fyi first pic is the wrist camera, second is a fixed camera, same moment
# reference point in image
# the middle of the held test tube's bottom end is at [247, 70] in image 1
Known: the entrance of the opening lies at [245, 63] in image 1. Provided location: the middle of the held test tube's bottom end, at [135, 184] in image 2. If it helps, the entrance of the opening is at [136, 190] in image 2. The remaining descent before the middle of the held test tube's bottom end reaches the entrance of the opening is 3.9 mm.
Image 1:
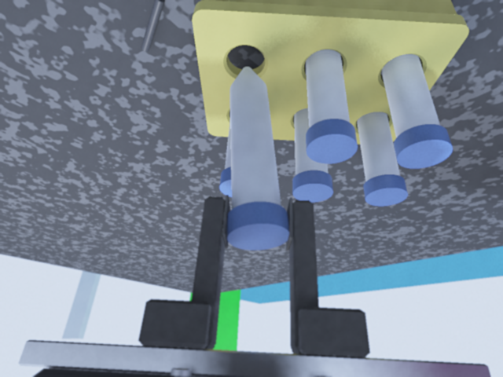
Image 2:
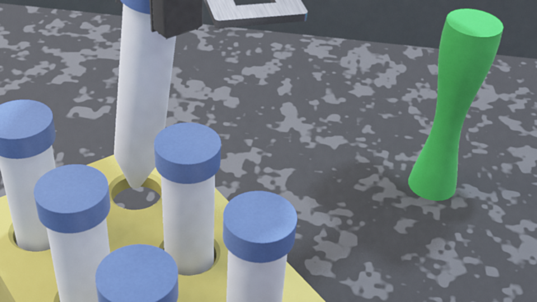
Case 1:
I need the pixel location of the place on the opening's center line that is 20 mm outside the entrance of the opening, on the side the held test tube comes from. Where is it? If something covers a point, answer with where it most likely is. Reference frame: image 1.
[243, 93]

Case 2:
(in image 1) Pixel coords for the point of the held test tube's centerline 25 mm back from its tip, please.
[249, 105]

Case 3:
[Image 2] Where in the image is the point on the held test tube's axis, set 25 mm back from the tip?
[139, 134]

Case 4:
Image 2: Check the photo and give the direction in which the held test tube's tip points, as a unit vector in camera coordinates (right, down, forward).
[-0.18, 0.74, 0.64]

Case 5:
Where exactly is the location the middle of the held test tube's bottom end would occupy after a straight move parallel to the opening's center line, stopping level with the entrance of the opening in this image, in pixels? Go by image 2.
[135, 192]

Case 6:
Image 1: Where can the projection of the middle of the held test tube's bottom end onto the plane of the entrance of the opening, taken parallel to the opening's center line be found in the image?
[247, 65]

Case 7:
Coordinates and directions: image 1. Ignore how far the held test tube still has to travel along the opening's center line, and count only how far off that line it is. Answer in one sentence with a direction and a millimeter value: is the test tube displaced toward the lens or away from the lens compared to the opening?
It is displaced 0.6 mm away from the lens.

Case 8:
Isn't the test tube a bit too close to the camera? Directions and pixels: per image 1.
No

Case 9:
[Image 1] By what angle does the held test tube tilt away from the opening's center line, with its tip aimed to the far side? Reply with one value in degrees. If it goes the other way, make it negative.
+5.1

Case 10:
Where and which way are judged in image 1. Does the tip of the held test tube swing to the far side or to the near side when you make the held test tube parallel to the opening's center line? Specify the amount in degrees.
near side, 5.1°

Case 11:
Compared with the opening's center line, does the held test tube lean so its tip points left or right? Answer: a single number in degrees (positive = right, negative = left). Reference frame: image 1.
-5.2

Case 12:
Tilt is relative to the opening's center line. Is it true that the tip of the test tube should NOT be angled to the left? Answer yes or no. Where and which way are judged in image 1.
yes

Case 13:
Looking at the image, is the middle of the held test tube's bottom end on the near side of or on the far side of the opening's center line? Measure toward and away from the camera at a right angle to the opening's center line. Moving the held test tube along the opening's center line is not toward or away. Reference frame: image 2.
near side
